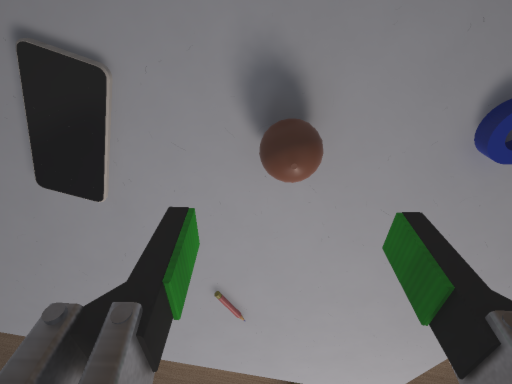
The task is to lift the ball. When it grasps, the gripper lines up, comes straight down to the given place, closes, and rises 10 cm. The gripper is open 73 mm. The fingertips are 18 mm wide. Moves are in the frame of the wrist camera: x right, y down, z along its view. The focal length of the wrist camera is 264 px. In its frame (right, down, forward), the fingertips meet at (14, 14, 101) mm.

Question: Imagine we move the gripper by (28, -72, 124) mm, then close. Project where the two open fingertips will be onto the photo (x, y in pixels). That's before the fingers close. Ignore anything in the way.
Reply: (262, 123) and (347, 124)

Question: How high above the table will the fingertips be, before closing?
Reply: 34 mm

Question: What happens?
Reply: A finger catches its edge, and pushes it aside.

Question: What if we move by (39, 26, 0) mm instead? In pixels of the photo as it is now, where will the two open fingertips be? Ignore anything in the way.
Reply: (299, 295) and (489, 299)

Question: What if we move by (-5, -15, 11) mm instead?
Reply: (192, 188) and (363, 192)
